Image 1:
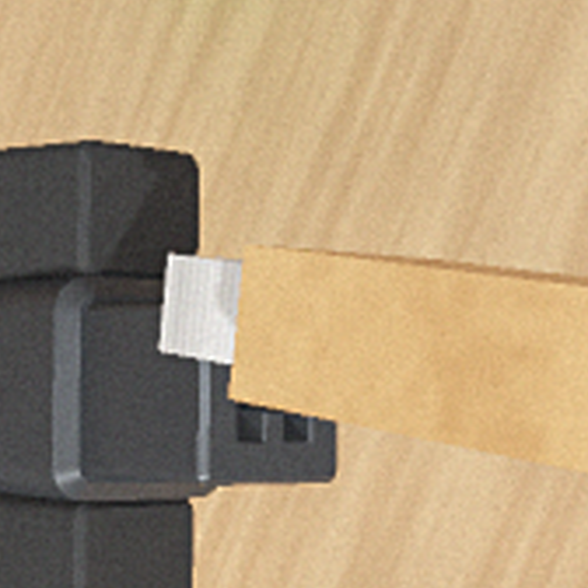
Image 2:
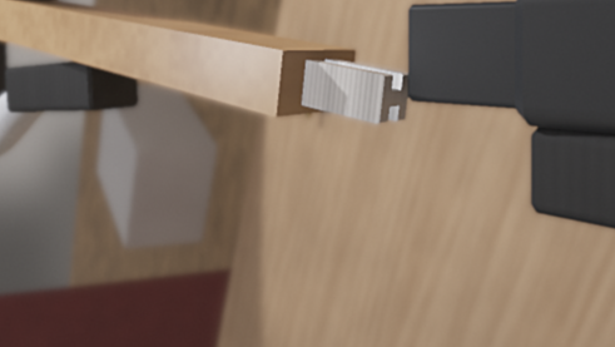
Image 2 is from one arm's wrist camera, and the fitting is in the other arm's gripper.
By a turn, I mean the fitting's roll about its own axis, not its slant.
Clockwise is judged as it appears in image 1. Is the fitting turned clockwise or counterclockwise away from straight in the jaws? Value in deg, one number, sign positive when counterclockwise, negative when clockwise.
1
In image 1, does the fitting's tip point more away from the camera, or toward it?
Away
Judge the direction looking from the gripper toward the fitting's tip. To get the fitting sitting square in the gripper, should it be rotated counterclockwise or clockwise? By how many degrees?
Clockwise, 1°
